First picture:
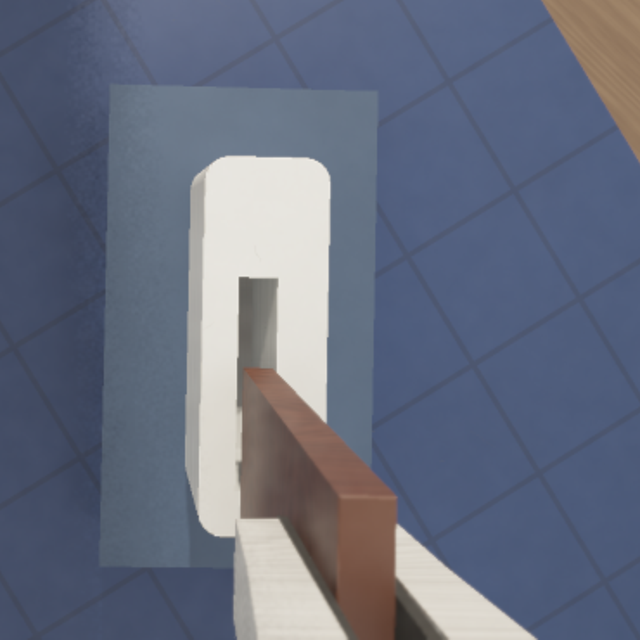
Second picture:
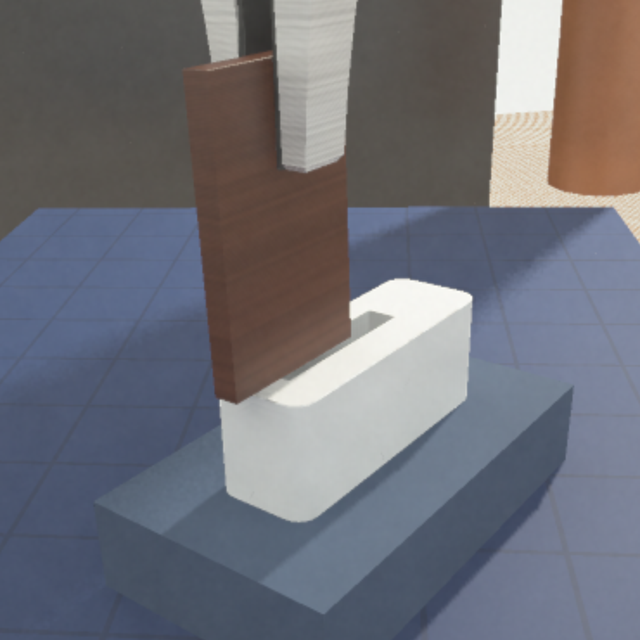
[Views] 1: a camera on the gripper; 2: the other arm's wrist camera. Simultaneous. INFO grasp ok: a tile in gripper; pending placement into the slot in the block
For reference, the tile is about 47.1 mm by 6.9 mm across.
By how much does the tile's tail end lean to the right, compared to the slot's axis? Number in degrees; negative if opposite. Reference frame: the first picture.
-2

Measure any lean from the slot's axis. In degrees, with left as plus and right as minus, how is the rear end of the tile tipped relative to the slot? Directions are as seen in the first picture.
+2°
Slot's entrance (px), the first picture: [256, 384]
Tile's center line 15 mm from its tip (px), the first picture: [268, 496]
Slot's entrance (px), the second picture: [332, 342]
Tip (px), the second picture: [287, 366]

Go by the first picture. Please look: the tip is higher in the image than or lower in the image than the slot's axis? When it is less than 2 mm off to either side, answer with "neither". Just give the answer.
Lower

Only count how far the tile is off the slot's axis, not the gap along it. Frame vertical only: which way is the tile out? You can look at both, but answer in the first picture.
Toward the bottom
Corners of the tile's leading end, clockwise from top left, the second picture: [215, 398], [330, 332], [351, 337], [236, 405]
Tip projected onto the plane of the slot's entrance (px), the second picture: [287, 369]
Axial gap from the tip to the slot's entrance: 0.9 mm
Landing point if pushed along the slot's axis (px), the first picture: [255, 469]
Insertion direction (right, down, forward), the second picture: [0.03, 0.89, 0.45]
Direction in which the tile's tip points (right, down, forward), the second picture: [0.05, 0.90, 0.44]
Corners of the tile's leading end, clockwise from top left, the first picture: [242, 367], [272, 368], [268, 574], [238, 573]
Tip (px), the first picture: [255, 470]
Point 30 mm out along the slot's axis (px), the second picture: [330, 235]

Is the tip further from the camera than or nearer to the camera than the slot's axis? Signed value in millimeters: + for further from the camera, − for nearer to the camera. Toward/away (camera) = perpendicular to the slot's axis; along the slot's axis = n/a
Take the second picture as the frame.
-15.5
